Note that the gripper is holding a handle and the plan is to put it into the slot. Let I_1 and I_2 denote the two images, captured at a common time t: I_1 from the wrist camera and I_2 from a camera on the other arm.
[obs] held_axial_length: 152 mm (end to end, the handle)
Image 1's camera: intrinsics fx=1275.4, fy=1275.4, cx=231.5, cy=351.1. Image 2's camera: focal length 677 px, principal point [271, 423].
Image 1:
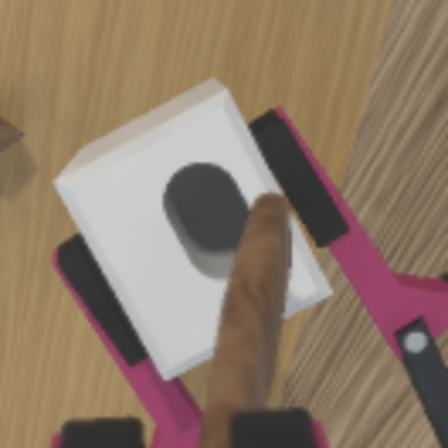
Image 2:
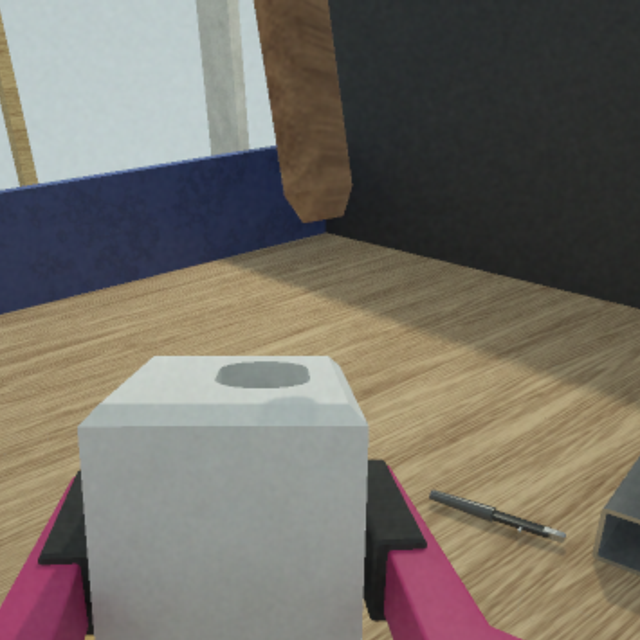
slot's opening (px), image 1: [213, 221]
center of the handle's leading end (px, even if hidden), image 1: [272, 231]
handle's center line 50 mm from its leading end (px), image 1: [251, 325]
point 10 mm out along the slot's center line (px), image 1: [214, 229]
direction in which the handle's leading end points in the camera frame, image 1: [0.09, -0.34, 0.94]
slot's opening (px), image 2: [263, 373]
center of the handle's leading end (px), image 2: [323, 219]
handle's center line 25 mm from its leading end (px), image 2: [295, 26]
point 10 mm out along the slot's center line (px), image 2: [262, 309]
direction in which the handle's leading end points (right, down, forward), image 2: [0.17, 0.95, 0.28]
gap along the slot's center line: 23.0 mm
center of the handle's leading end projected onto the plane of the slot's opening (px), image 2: [321, 377]
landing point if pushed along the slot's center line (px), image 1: [263, 213]
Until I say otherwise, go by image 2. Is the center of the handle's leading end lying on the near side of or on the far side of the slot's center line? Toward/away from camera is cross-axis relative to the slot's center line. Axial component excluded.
near side
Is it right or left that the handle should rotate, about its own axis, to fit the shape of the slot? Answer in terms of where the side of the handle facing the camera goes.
right
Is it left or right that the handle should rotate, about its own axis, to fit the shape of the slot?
right
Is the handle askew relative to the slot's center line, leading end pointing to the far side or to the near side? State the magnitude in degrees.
far side, 2°
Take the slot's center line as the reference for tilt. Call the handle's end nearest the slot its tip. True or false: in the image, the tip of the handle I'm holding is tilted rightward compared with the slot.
True
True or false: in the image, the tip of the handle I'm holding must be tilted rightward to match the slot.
False
